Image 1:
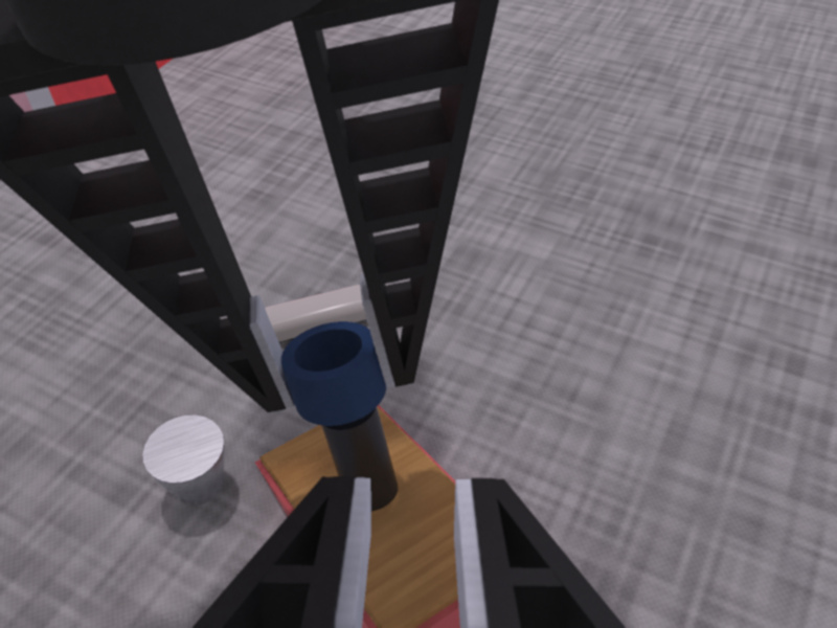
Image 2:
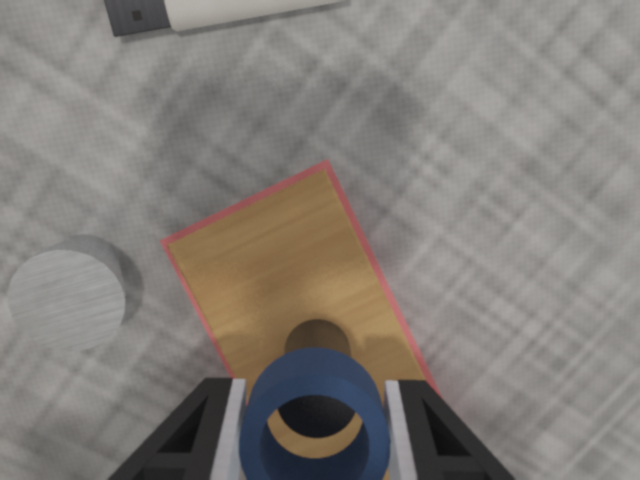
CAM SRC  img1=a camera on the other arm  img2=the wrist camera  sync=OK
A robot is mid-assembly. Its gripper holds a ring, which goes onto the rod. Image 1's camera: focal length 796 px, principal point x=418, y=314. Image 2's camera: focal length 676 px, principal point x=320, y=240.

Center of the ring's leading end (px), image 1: x=341, y=394
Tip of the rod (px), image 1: x=347, y=409
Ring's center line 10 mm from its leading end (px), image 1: x=332, y=365
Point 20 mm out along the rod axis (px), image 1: x=330, y=351
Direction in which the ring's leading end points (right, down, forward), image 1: [0.17, 0.82, 0.55]
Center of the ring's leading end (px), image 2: x=314, y=412
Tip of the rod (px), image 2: x=317, y=399
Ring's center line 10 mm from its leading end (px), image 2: x=314, y=434
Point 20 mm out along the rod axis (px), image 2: x=316, y=443
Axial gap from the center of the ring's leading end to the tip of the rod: 5.7 mm
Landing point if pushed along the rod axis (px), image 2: x=315, y=400
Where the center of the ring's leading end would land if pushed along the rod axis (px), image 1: x=346, y=410
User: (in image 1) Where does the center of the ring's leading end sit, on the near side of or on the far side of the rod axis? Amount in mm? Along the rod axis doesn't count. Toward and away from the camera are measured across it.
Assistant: Near side, 0.2 mm
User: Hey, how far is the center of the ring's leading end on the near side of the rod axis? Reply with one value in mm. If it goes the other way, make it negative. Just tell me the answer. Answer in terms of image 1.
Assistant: 0.2
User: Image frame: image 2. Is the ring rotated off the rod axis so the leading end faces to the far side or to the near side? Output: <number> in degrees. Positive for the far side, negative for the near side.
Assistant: 0
